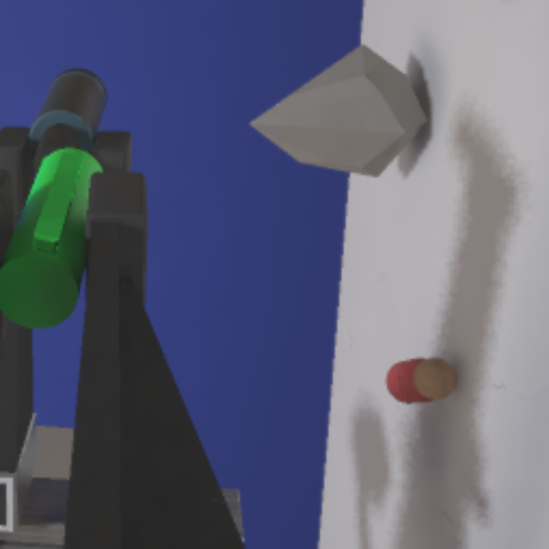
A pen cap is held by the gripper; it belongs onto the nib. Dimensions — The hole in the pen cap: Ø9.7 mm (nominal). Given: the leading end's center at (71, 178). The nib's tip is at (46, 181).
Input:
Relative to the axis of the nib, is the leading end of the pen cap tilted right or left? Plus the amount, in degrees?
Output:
0.0 degrees
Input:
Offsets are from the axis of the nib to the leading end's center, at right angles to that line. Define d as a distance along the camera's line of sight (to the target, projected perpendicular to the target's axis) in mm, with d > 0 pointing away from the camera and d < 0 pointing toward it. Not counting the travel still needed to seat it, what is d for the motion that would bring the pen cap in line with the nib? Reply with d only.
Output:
13
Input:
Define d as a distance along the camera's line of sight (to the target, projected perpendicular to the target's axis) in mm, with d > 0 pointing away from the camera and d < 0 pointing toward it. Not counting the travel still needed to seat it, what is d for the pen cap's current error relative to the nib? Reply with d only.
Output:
-13
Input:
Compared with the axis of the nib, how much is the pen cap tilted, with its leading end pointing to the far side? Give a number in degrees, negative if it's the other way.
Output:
0.0
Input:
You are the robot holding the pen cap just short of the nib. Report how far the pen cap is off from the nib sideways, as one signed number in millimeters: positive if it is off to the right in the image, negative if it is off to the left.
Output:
+4 mm
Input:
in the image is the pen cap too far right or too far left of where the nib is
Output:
too far right
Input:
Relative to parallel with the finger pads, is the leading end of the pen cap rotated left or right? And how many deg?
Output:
right, 3.5 degrees
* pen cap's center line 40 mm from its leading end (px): (36, 289)
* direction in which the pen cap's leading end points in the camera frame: [0.06, -0.39, 0.92]
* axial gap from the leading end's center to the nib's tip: 24 mm
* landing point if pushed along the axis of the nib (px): (85, 132)
